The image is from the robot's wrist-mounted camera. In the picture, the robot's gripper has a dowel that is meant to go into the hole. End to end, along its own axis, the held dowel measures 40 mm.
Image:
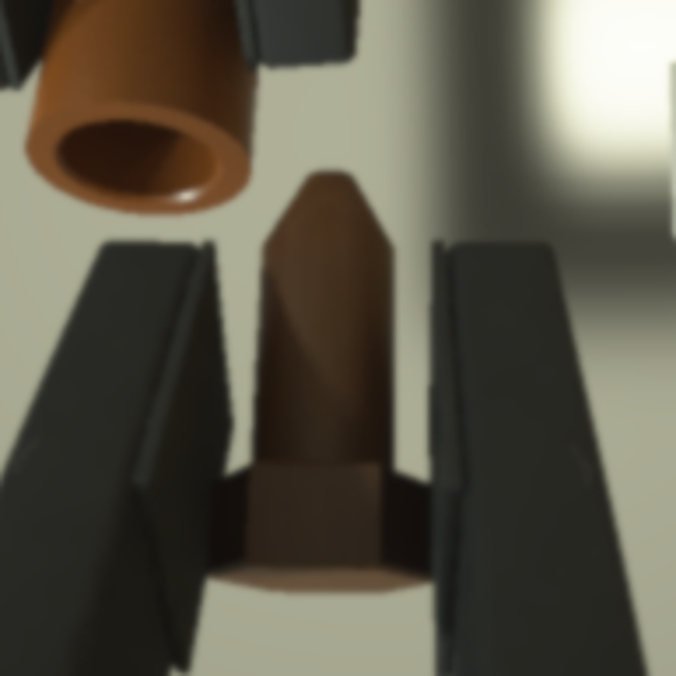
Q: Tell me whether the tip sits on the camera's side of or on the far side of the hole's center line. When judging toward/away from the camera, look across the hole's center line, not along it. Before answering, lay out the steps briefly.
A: Tip at (330, 181), hole at (137, 164)
Gap along the axis ≈ 3.2 mm
Pushed straight in, it lands at (331, 154)
Its miss has a component of 25.8 px towards the camera
Scale that way ≈ 4.65 px/mm
Offset = 25.8 / 4.65 = 5.5 mm
So: Camera's side
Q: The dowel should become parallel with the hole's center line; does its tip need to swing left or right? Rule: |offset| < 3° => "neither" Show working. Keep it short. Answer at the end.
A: Tip at (330, 181)
30 mm back along its center line: (322, 471)
If it were straight, that would be at (322, 471)
The difference has a component of 0.0 px right
At about 10.98 px/mm, that's 0.0 / 10.98 = 0.0 mm
Its rear end leans asin(0.0 / 30) = 0° that way
So: neither
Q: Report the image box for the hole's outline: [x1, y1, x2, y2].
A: [59, 122, 216, 200]
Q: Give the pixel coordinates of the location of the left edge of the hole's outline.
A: (59, 157)
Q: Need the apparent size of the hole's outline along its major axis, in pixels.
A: 158 px
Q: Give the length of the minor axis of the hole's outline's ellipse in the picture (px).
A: 76 px
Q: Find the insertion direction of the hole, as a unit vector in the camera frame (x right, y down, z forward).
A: [0.01, -0.86, 0.51]
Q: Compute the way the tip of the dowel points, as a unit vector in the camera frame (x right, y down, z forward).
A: [0.01, -0.86, 0.51]
